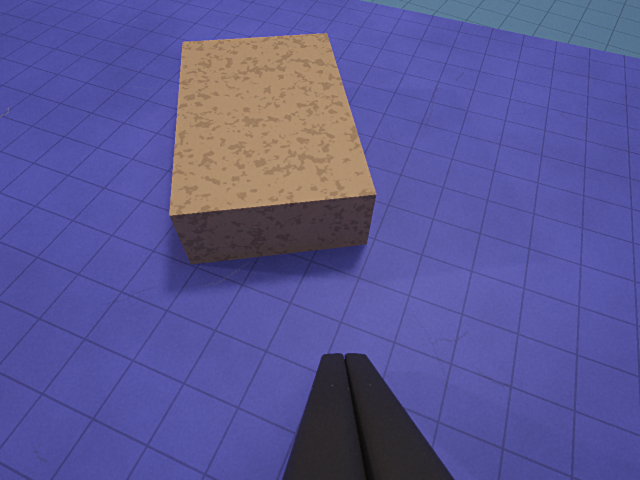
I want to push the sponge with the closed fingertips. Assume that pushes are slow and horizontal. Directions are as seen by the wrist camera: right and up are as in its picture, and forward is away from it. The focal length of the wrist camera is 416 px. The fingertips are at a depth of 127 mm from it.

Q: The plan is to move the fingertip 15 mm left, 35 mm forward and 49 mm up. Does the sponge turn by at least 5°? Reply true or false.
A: false

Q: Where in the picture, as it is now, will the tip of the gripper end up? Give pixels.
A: [298, 207]

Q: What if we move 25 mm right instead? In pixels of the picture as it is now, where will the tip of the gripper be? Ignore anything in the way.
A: [426, 358]
